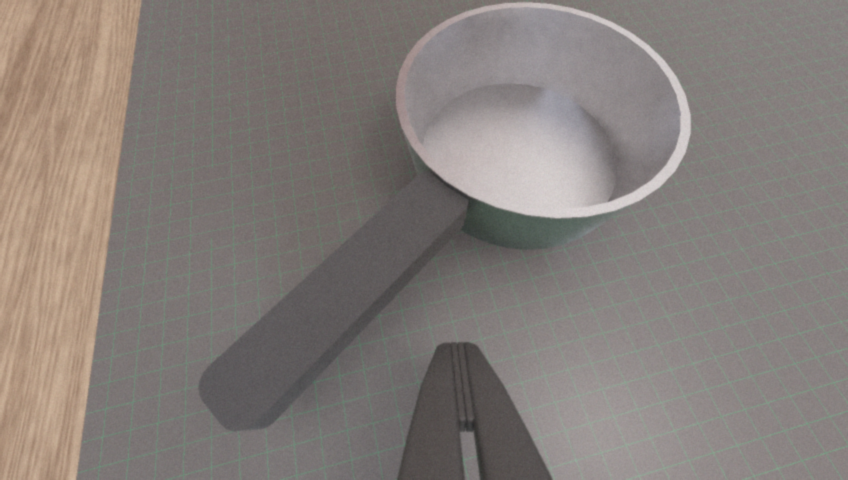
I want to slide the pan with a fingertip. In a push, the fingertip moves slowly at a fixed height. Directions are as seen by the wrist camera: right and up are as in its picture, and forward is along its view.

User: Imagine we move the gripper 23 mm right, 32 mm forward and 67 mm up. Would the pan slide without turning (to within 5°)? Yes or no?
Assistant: Yes
